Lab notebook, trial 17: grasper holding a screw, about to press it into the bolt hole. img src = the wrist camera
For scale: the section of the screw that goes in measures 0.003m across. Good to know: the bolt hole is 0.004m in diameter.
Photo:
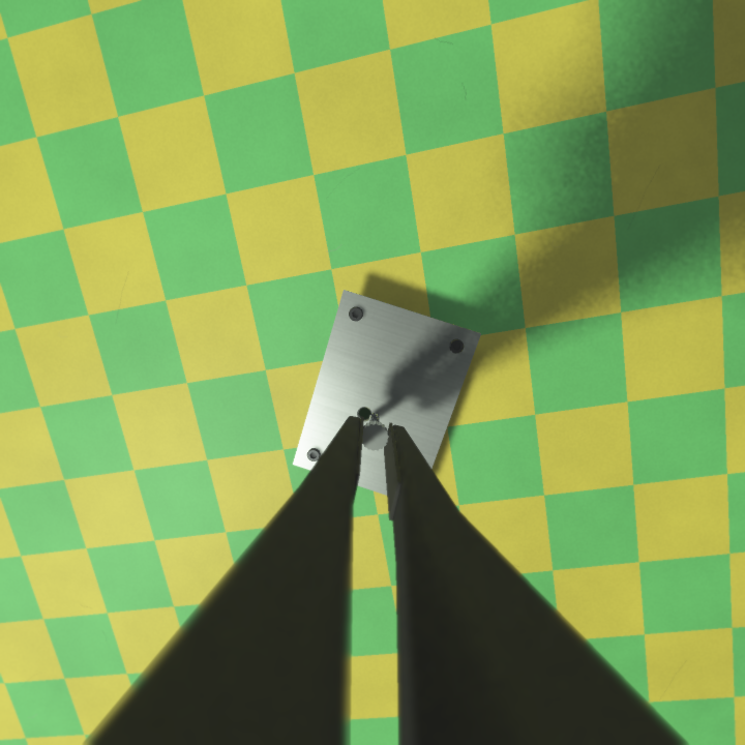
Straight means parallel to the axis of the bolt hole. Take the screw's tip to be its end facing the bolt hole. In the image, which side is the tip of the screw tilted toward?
Left

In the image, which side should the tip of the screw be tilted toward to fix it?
Right

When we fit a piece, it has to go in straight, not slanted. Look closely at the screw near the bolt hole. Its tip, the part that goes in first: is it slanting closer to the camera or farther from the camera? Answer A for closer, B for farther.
B

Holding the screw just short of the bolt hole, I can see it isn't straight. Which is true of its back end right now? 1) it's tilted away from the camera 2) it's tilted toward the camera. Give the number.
2

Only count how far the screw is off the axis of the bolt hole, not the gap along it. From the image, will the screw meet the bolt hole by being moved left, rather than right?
Yes
